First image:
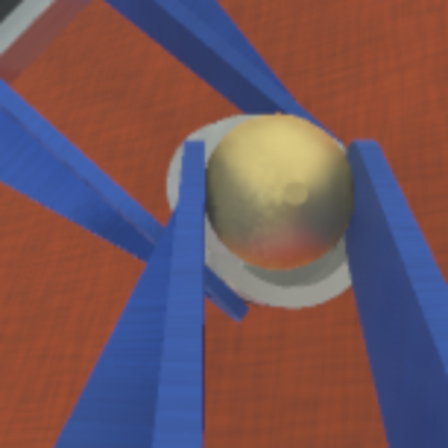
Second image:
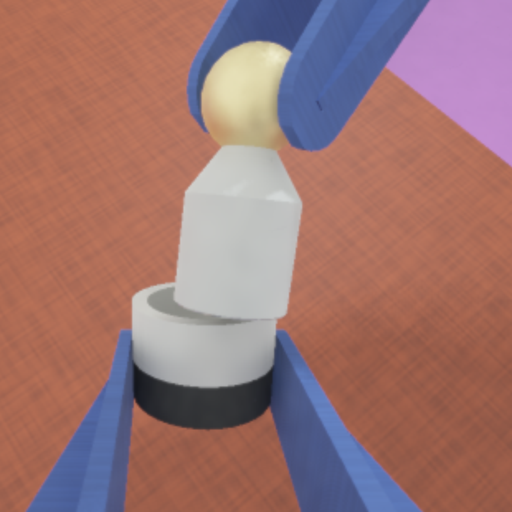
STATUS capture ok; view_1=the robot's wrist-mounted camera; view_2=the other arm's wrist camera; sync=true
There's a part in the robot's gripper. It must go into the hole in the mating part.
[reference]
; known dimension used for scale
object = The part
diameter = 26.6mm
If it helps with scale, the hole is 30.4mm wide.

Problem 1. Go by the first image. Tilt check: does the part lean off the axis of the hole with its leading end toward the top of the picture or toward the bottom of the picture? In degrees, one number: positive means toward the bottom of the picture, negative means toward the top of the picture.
-8
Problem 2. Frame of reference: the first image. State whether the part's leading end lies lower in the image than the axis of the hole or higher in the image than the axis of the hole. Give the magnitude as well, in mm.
5.3 mm higher
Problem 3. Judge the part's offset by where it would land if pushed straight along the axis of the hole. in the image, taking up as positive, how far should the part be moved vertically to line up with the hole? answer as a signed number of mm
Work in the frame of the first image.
-5.3 mm
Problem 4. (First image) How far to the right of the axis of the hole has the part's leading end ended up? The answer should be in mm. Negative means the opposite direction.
-13.5
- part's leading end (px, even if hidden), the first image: (229,185)
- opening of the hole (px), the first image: (290,212)
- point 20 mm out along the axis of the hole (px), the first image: (313,203)
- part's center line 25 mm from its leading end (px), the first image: (251,187)
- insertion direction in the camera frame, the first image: [-0.10, 0.29, 0.95]
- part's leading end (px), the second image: (229,306)
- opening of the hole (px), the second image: (203,300)
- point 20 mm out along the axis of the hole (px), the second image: (205,225)
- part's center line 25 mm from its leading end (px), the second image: (242,200)
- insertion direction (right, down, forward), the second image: [0.00, 0.96, 0.26]
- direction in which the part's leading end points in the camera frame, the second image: [-0.10, 0.98, 0.17]
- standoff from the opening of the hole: 2.8 mm
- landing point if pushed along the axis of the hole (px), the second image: (228,317)
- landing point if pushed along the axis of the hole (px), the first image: (227,186)
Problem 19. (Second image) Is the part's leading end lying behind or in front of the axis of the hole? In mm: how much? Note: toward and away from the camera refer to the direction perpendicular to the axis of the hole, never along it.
13.0 mm in front
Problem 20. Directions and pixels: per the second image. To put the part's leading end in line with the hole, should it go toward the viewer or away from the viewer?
away
